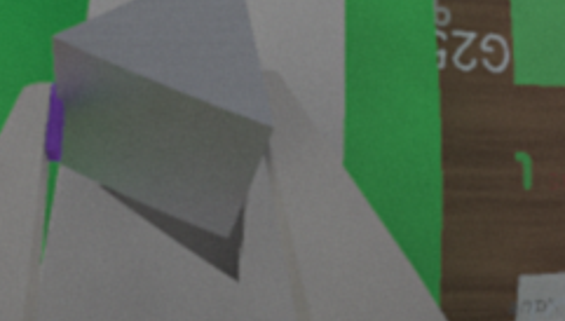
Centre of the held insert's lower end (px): [164, 162]
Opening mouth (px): [197, 197]
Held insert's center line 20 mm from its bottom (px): [173, 112]
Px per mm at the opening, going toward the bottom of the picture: 4.4

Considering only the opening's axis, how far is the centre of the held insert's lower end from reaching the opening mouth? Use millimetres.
Hard to tell from nearly end-on: probably 5 to 22 mm. A side view would help.
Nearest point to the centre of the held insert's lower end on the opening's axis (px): [203, 189]
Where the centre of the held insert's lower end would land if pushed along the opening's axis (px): [162, 172]

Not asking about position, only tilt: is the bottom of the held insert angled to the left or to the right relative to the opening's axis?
Left

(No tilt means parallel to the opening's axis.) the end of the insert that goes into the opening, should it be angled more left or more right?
right

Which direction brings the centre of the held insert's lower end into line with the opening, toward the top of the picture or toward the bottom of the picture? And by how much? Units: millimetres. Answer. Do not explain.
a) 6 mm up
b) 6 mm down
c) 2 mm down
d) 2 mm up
b

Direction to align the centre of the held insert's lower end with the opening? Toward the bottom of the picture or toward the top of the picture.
Down

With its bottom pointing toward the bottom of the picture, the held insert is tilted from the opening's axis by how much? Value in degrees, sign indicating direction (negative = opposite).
18

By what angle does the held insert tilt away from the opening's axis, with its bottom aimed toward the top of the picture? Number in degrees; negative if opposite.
-18

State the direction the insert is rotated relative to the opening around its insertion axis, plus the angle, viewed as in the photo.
counterclockwise, 11°

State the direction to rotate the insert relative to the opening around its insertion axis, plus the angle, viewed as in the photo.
clockwise, 11°
